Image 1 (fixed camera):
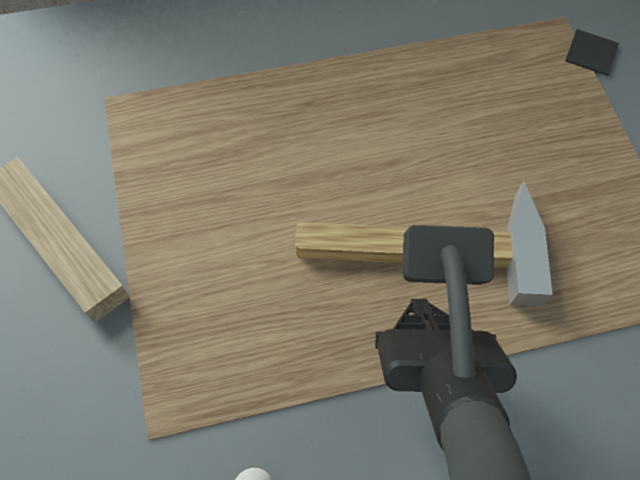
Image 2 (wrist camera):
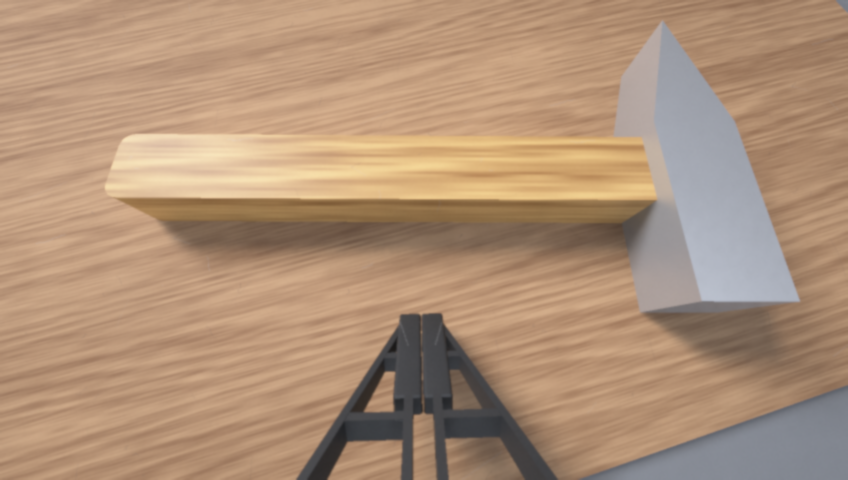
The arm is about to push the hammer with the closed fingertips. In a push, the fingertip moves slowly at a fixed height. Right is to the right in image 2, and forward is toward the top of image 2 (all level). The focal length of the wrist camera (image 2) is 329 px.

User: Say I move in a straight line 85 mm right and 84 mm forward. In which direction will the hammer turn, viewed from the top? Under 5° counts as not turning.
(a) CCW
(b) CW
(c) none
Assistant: b
